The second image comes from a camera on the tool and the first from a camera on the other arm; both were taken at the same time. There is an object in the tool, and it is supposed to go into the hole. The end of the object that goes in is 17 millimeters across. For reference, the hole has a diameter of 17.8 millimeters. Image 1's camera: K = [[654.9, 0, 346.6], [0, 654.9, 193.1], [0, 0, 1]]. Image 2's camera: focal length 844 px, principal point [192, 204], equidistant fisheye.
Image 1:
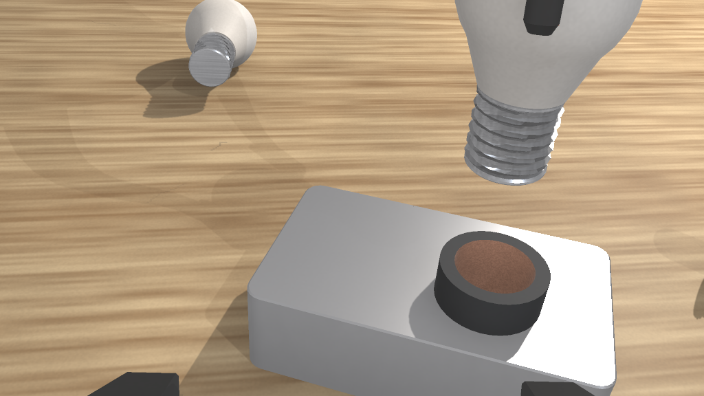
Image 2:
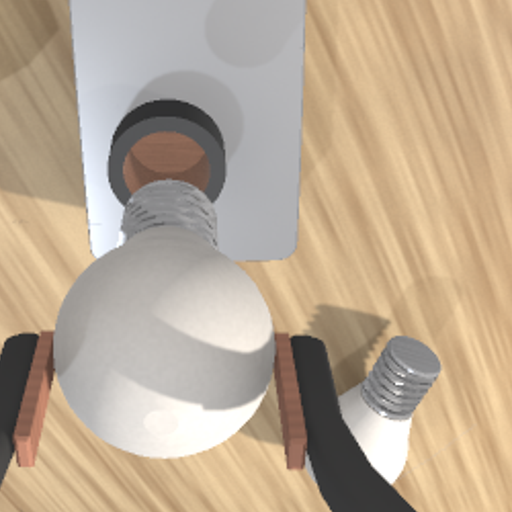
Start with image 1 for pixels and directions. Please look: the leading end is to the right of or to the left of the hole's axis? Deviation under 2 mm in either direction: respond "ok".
left

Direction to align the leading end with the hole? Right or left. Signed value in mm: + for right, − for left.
3.1

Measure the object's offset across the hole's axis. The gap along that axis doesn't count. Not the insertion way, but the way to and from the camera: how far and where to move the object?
1.1 mm closer to the camera

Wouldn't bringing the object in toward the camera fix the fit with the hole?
Yes
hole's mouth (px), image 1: [494, 265]
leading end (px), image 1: [504, 164]
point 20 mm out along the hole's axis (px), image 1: [513, 191]
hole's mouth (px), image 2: [166, 171]
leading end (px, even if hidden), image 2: [169, 219]
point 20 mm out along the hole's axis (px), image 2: [164, 219]
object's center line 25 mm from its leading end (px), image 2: [166, 301]
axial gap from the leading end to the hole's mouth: 25.2 mm
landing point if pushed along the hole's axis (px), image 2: [172, 158]
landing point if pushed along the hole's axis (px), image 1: [481, 258]
